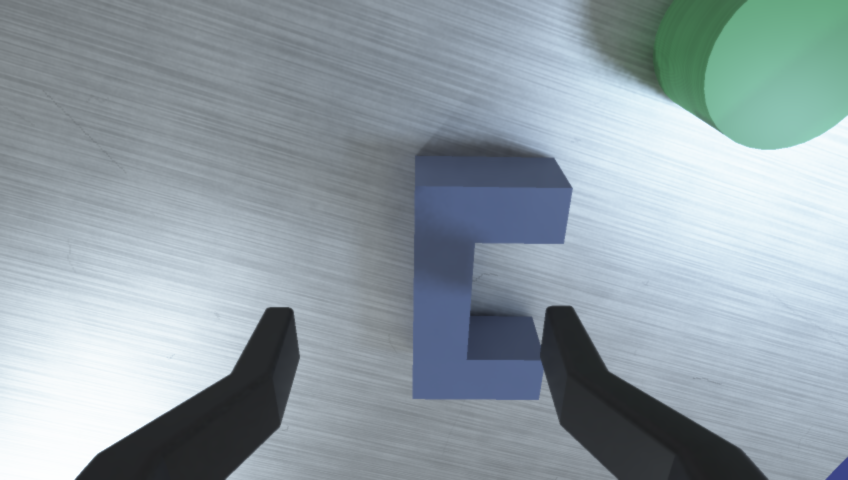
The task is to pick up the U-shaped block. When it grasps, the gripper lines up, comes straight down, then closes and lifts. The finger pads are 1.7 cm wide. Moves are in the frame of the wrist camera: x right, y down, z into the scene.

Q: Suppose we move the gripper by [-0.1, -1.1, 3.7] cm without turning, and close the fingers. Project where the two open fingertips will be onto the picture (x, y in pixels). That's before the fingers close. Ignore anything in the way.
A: [321, 277] and [514, 276]

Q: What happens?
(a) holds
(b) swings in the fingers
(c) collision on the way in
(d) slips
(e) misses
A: a

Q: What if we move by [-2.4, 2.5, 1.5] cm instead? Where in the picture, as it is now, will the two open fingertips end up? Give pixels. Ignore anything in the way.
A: [221, 416] and [442, 414]

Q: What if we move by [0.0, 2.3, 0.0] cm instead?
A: [297, 428] and [542, 426]

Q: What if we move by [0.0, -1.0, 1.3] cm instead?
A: [308, 290] and [532, 289]

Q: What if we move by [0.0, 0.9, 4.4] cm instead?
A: [328, 340] and [513, 339]

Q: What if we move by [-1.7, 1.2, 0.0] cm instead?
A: [225, 382] and [471, 380]

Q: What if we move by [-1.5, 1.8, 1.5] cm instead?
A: [256, 389] and [477, 388]
